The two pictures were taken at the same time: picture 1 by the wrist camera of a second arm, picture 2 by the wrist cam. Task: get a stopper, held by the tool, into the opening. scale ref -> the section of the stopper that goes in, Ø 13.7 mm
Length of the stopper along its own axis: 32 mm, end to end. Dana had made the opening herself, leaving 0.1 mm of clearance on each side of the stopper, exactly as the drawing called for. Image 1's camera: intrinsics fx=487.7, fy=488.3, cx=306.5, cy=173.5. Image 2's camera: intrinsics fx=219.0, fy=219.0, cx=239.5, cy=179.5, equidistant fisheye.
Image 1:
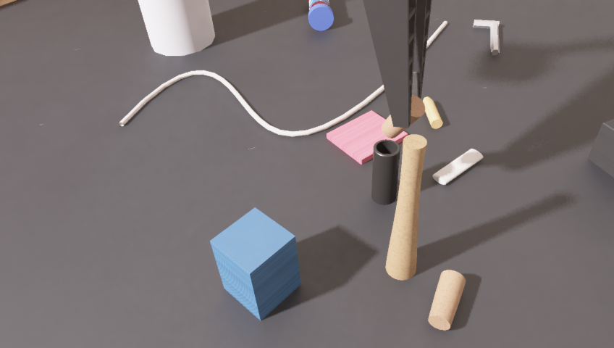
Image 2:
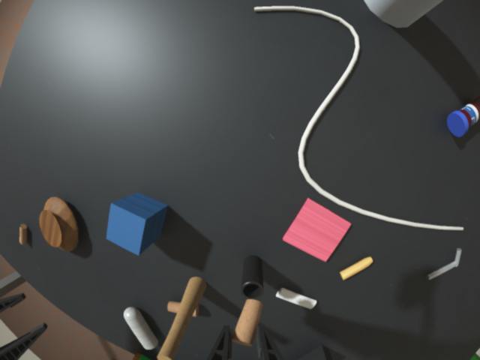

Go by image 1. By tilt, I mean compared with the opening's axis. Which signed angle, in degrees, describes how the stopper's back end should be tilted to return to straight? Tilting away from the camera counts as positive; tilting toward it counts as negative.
+23°
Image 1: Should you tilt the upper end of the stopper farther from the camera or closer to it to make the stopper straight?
farther
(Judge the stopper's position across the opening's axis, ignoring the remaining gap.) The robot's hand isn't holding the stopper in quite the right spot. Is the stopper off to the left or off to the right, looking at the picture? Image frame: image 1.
It's off to the right.
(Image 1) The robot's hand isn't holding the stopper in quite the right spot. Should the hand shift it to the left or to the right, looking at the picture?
It should shift it to the left.
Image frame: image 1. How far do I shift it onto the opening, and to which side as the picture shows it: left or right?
1 mm to the left
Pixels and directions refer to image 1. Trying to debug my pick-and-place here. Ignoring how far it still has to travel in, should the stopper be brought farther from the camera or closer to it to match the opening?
Closer
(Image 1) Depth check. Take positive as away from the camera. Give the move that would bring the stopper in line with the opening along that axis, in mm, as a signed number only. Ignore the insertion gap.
-2
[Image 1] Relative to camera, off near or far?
Far
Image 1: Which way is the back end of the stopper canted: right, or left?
It's canted right.
